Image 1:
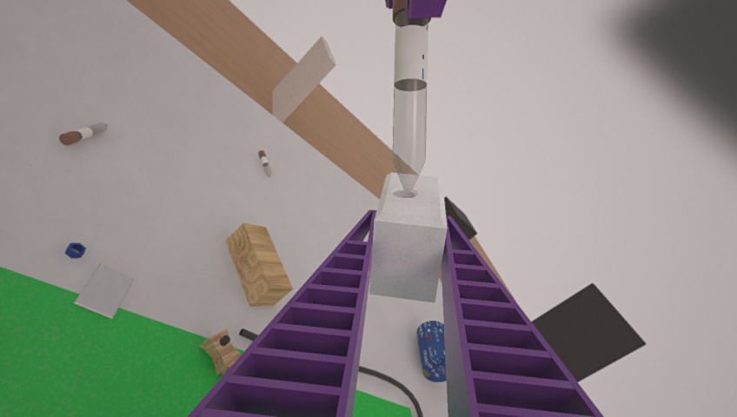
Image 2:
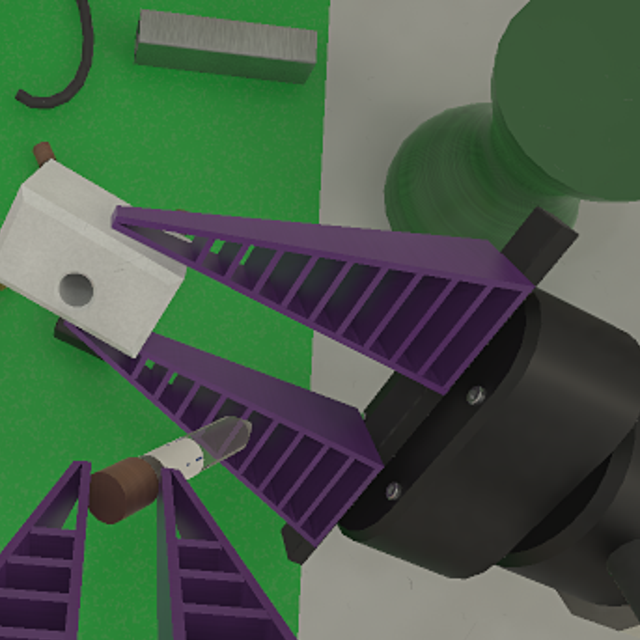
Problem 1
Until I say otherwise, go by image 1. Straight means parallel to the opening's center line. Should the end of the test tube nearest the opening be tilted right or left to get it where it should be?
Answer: left
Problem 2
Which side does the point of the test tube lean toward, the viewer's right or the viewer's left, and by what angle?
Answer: The viewer's right, 5°
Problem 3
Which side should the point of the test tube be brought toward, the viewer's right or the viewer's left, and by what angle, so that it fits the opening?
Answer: The viewer's left, 5°
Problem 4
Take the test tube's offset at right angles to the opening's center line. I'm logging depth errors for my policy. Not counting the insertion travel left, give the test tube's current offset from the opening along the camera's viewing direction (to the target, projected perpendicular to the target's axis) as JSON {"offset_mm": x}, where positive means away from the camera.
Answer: {"offset_mm": -48.9}
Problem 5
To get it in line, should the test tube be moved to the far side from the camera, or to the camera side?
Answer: To the far side from the camera, 48.9 mm.
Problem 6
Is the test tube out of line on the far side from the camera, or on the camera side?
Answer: On the camera side, 48.9 mm.
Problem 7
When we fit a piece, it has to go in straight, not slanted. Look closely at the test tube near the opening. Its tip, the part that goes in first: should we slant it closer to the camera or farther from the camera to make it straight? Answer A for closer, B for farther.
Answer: B
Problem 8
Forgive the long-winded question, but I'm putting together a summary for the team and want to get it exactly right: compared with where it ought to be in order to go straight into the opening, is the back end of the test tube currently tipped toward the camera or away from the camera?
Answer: Away
